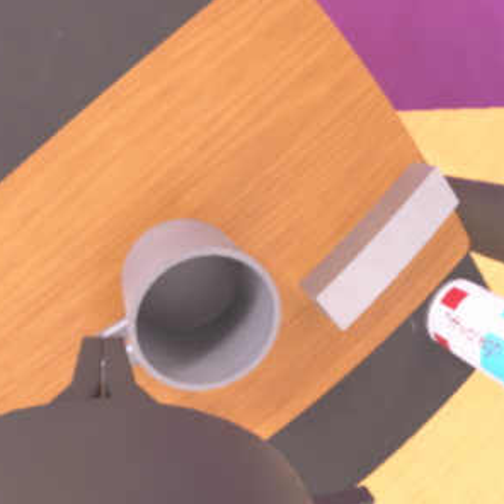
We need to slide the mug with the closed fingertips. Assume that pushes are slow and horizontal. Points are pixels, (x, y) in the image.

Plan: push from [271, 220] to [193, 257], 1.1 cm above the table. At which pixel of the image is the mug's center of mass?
[182, 299]

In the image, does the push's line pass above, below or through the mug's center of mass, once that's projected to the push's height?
Above it

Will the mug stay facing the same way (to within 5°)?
No.
